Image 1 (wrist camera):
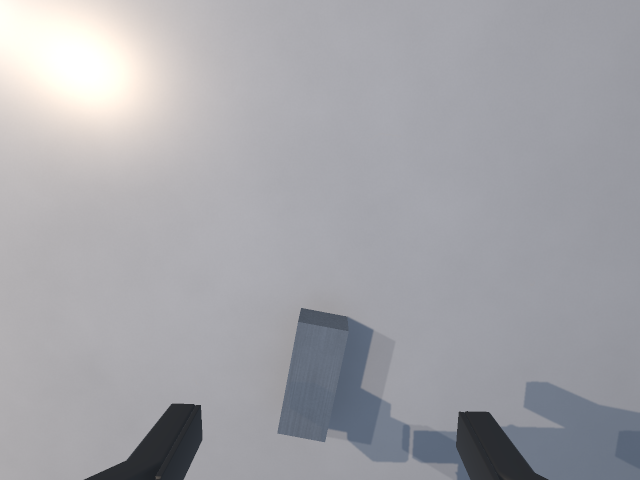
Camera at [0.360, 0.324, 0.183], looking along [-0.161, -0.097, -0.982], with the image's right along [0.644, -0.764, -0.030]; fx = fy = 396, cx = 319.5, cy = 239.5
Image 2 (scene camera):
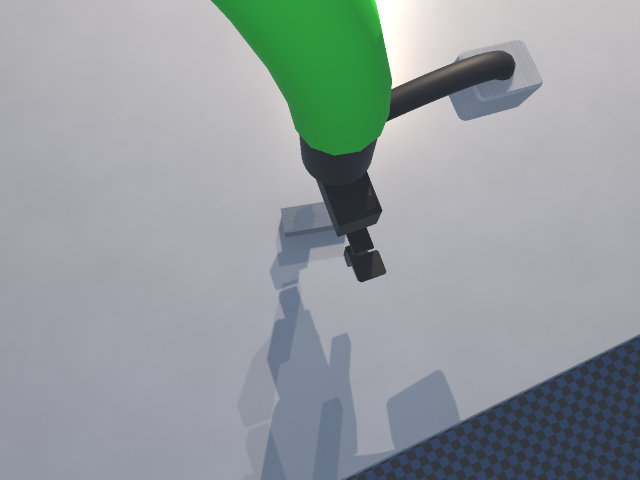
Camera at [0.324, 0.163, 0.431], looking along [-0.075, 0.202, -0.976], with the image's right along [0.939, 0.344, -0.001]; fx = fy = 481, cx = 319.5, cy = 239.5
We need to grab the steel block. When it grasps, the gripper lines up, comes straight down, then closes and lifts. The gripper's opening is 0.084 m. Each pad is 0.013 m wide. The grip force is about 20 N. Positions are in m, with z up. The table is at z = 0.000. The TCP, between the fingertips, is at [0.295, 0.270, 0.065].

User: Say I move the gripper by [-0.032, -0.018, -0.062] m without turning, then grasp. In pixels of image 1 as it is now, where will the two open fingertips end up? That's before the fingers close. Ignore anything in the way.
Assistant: [231, 407] and [399, 412]

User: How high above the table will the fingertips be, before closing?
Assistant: 0.004 m

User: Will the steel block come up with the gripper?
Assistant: Yes.

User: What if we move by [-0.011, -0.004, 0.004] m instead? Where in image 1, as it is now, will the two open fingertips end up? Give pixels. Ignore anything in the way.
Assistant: [187, 460] and [445, 468]
